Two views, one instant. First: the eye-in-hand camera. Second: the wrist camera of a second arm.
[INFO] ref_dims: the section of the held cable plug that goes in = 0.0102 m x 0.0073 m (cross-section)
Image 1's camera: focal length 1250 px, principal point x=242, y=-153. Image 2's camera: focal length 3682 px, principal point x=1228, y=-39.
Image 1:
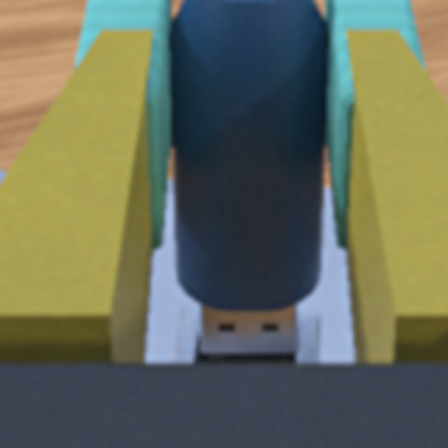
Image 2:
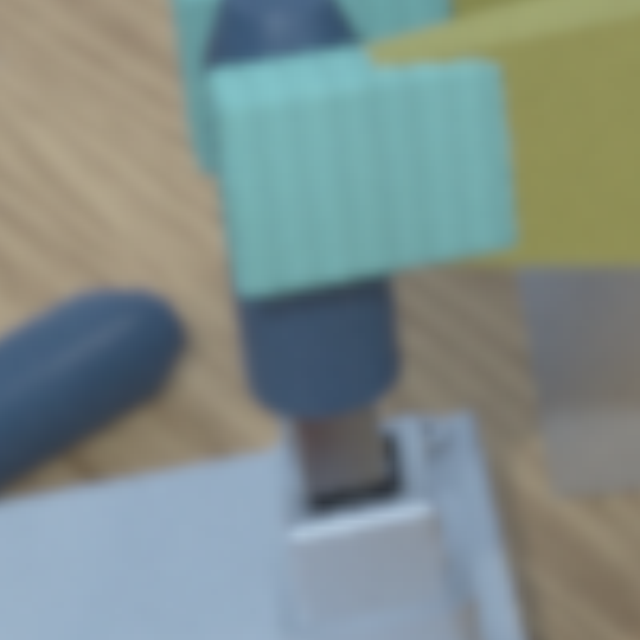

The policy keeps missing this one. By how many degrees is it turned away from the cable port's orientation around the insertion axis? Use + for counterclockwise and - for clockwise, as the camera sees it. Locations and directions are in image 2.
5°
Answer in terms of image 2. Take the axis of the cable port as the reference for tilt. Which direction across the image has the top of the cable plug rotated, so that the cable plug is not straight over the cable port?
Right
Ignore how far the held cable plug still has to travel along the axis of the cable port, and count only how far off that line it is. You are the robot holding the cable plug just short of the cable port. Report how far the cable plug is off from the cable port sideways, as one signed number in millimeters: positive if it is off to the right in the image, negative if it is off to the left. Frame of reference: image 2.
-1.4 mm
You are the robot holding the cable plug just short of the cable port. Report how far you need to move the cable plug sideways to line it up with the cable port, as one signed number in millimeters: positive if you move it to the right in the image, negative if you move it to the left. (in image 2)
+1.4 mm
